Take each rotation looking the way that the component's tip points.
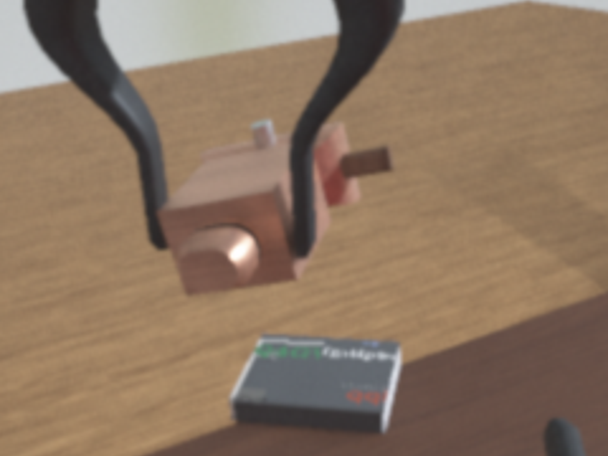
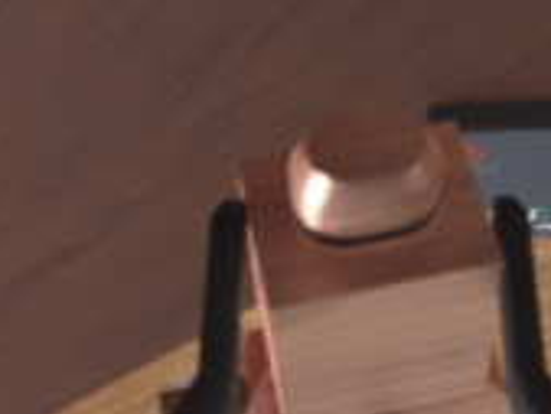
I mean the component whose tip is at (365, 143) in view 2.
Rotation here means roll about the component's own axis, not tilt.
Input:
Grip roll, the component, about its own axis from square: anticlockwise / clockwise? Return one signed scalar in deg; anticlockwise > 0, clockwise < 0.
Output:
-12.7
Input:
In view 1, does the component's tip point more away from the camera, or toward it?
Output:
Toward
